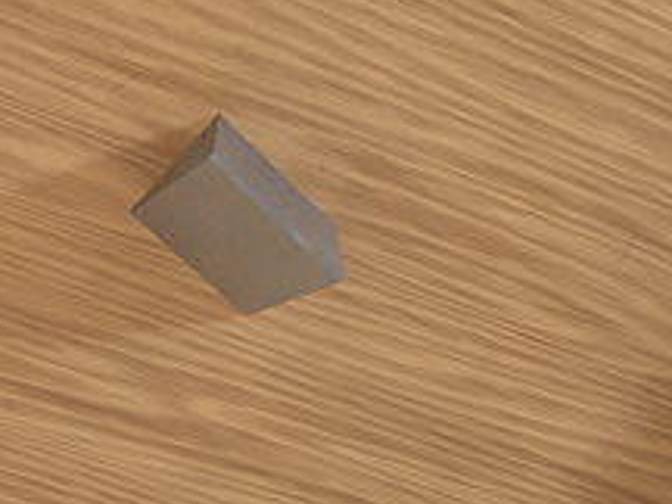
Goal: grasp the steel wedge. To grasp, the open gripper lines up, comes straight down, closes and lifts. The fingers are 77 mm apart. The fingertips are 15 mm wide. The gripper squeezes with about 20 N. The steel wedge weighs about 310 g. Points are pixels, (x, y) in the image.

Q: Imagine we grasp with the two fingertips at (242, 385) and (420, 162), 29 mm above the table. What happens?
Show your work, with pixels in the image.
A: Way in: clear.
The fingers overlap it by 13 mm from their tips.
Width at the pads: 13 mm
Once gripped, the pads press on it about 25° from head-on.
Weight: about 310 g
Center of mass: (246, 220), 22 mm horizontally from the middle of where it's gripped
That's more twist than the pads can resist.
Answer: It swings in the fingers, since they grip too far from its center of mass.
